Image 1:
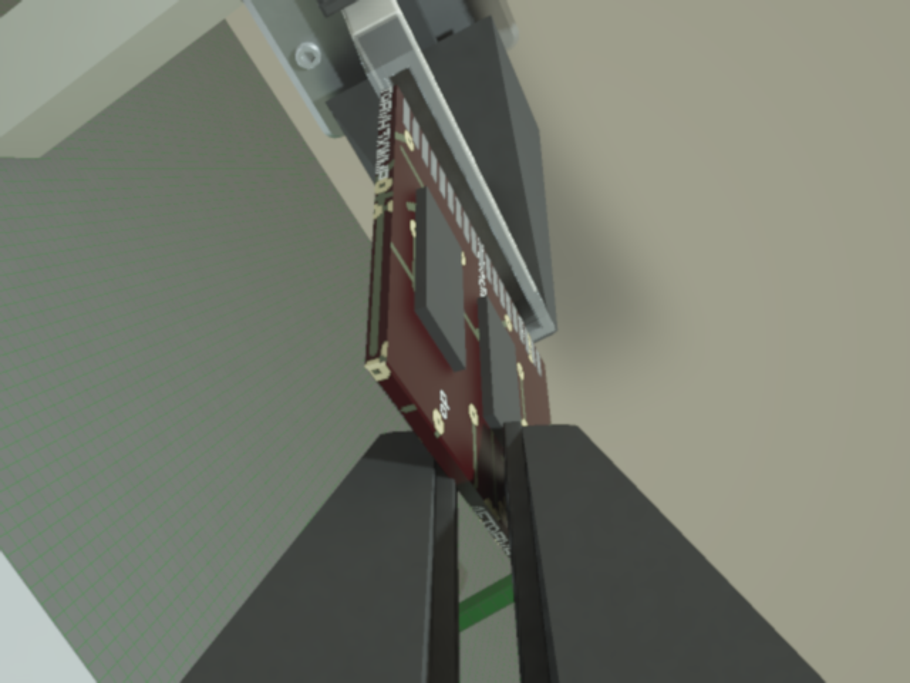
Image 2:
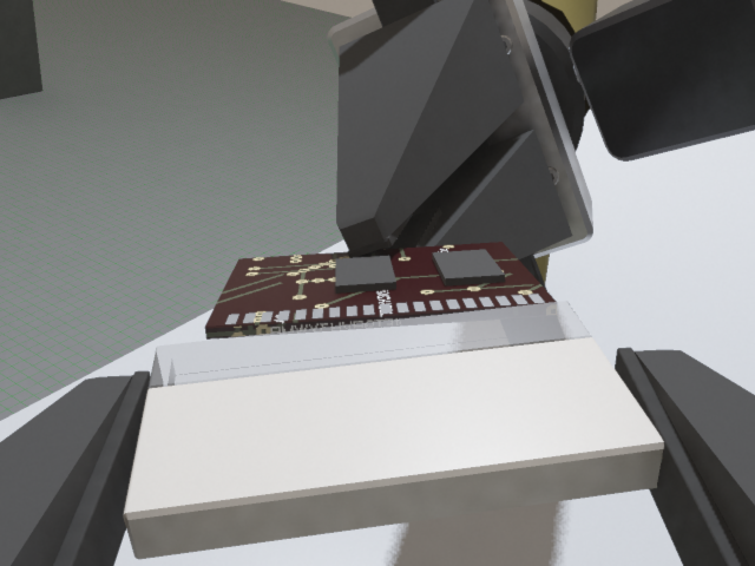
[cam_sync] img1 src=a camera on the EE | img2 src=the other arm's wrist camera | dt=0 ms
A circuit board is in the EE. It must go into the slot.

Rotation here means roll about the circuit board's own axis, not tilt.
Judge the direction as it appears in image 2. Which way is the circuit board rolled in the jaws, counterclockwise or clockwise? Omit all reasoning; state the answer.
clockwise
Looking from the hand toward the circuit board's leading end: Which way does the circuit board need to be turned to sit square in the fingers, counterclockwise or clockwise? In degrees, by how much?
20° clockwise
